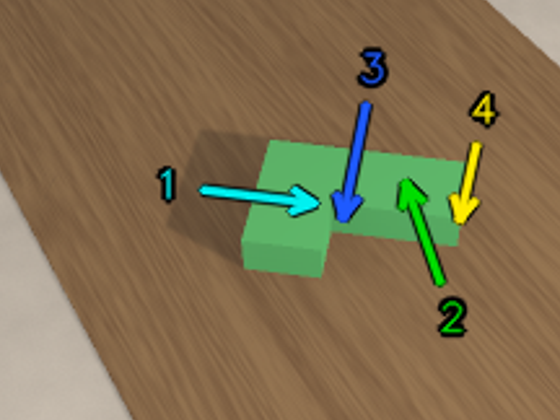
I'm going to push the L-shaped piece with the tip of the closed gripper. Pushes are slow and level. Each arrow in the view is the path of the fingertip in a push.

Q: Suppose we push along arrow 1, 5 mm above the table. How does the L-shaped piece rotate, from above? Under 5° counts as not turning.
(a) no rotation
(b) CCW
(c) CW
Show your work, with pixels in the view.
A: The push goes from (203, 190) to (314, 203).
In the view, it goes mostly right.
The center of mass is at (345, 201). Projected to the push's height, it's at (345, 206).
The push's line passes through the center of mass.
Pushing right, through the center of mass, slides it with almost no turn.
Answer: a
